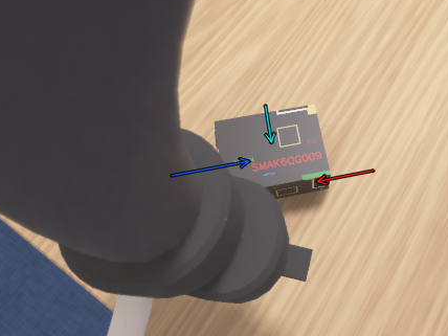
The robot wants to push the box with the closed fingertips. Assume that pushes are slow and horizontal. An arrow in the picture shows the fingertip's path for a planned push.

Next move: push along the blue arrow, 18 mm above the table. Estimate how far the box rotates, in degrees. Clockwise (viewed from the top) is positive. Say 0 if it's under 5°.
0
